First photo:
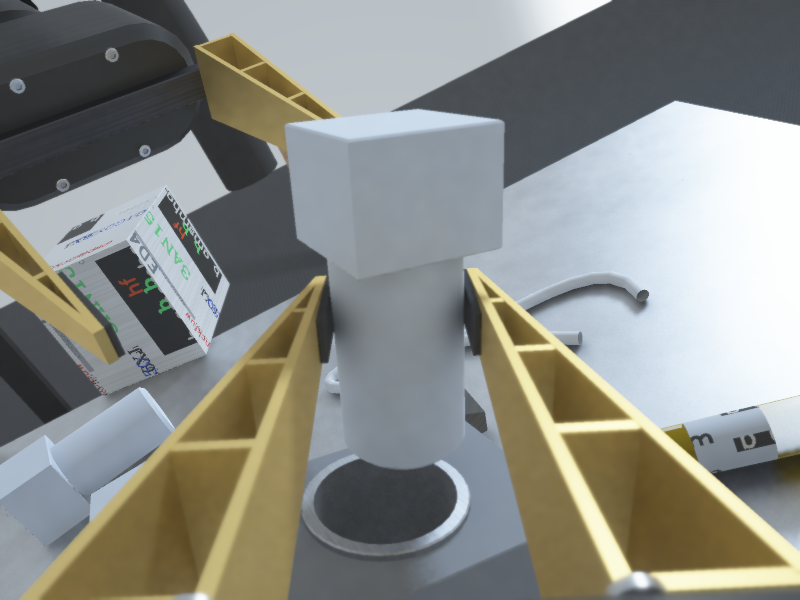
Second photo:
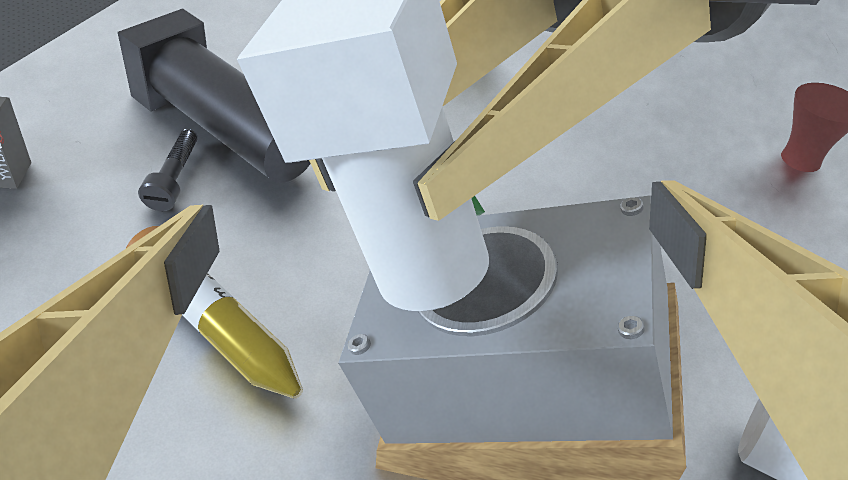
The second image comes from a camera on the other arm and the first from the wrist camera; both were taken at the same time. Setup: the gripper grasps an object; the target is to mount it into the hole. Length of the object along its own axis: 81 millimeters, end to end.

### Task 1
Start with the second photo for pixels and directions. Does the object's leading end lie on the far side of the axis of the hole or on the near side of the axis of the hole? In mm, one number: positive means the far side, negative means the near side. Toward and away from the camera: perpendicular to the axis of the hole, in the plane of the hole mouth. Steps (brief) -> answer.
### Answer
The second photo: tip at [435, 275], hole at [483, 275]
The first photo: tip at [404, 436], hole at [385, 494]
Let g be the gap along the axis, d the offset away from the second photo's camera, and s the offset to the right in the second photo
s ≈ -12.6 mm
In the second photo it looks 4.6 mm out along the axis: 0.75 g + 0.66 d + 0.02 s = 4.6
In the first photo it looks 14.3 mm out along the axis: 0.8 g - 0.39 d - 0.45 s = 14.3
Solving: g = 9.2 mm, d = -3.2 mm
Answer: -3.2

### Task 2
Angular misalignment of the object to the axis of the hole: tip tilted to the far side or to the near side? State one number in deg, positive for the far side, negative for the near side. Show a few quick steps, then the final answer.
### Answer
Tip at [435, 275]
50 mm back along its center line: [379, 123]
If it were straight, that would be at [373, 128]
The difference has a component of 2.4 px to the far side
At about 2.03 px/mm, that's 2.4 / 2.03 = 1.2 mm
Its rear end leans asin(1.2 / 50) = 1° that way, so its tip points to the near side
Answer: -1

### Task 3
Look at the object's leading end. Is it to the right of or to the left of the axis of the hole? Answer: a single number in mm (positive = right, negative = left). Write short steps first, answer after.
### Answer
Tip at [435, 275], hole at [483, 275]
Gap along the axis ≈ 9.3 mm
Pushed straight in, it lands at [444, 297]
Its miss has a component of 44.1 px left
Scale that way ≈ 3.49 px/mm
Offset = 44.1 / 3.49 = 12.6 mm
Answer: -12.6

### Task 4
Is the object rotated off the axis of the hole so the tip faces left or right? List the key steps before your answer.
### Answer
Tip at [435, 275]
50 mm back along its center line: [379, 123]
If it were straight, that would be at [373, 128]
The difference has a component of 7.1 px right
At about 4.15 px/mm, that's 7.1 / 4.15 = 1.7 mm
Its rear end leans asin(1.7 / 50) = 2° that way, so its tip points left
Answer: left

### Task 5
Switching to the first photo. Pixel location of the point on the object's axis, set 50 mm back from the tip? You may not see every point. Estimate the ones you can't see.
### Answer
[395, 257]

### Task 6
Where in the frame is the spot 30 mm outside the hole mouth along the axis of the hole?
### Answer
[378, 388]

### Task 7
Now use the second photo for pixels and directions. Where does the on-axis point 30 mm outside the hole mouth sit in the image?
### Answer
[453, 195]

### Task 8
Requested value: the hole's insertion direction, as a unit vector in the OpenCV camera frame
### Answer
[0.31, 0.73, 0.61]

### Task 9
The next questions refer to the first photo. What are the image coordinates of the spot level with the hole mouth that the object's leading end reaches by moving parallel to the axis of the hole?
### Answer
[406, 466]
